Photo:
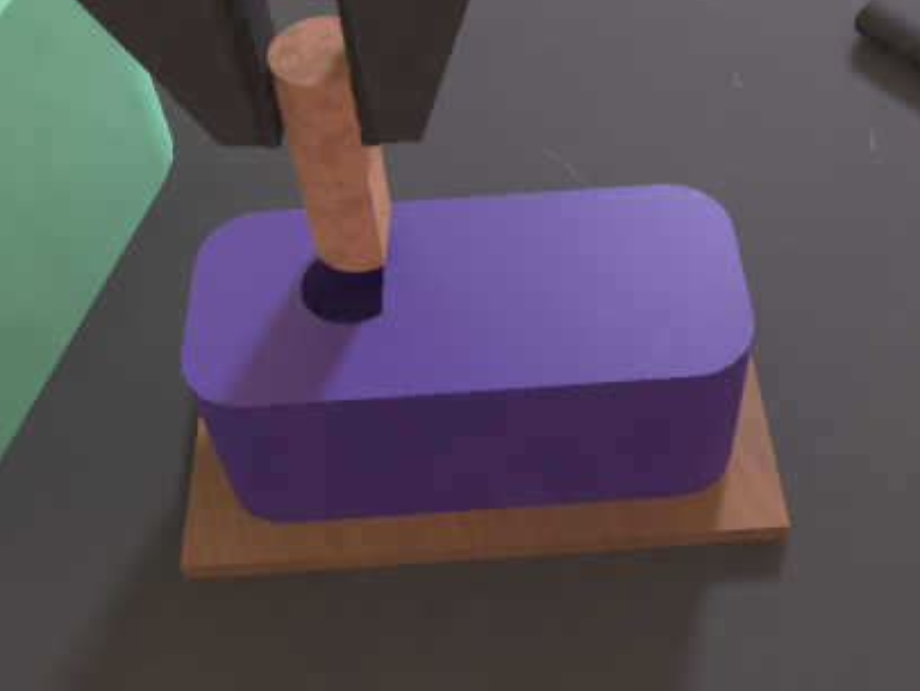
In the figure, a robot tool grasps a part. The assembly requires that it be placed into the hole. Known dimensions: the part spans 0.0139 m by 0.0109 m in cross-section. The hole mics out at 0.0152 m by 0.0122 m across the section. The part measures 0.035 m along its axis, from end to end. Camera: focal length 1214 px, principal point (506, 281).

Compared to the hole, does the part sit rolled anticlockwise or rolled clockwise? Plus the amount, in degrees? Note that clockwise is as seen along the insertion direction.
4 degrees clockwise

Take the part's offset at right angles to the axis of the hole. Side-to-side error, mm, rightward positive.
2.7 mm

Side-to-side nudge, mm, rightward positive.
-2.7 mm

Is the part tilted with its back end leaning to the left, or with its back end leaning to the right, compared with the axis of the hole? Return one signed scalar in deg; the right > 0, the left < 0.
0

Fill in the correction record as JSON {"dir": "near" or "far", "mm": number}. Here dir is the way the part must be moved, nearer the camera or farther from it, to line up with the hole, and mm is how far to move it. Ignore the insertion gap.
{"dir": "near", "mm": 6.1}

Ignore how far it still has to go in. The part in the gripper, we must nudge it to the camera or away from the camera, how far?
To the camera, 6.1 mm.

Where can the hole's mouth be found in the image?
(352, 283)

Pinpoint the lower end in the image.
(361, 236)

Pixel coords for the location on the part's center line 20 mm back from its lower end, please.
(340, 135)

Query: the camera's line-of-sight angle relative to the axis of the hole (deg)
41

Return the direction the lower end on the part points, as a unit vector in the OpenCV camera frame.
[0.05, 0.65, 0.76]

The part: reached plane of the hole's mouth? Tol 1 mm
No

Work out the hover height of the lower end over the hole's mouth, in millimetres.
2.9

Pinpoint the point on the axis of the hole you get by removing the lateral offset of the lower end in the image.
(349, 270)

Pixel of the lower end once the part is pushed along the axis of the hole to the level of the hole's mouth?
(363, 249)

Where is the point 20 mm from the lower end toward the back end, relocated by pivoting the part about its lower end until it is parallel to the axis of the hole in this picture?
(340, 137)
